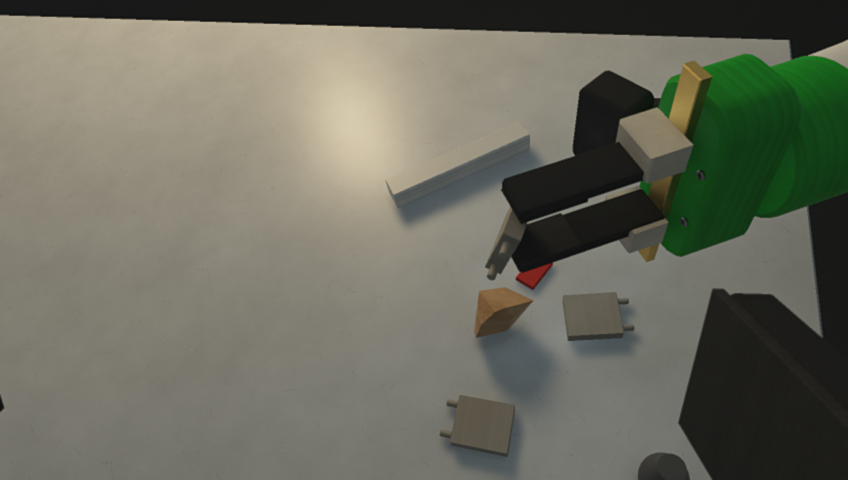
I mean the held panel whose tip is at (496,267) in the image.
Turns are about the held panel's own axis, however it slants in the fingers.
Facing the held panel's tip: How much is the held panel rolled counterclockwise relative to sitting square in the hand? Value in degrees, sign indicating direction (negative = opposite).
-17.7
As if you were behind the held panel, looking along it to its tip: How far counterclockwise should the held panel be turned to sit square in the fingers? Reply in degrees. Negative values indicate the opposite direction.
-17.7
